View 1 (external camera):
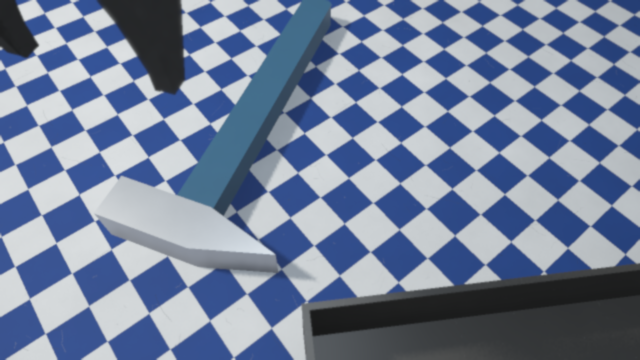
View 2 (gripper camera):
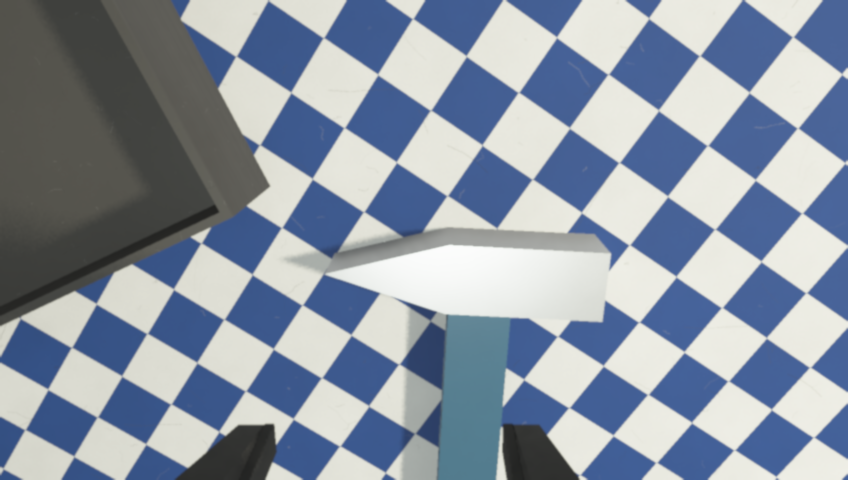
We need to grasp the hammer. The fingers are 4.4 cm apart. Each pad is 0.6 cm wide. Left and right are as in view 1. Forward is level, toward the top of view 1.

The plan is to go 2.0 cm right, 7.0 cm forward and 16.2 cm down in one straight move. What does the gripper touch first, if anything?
Nothing
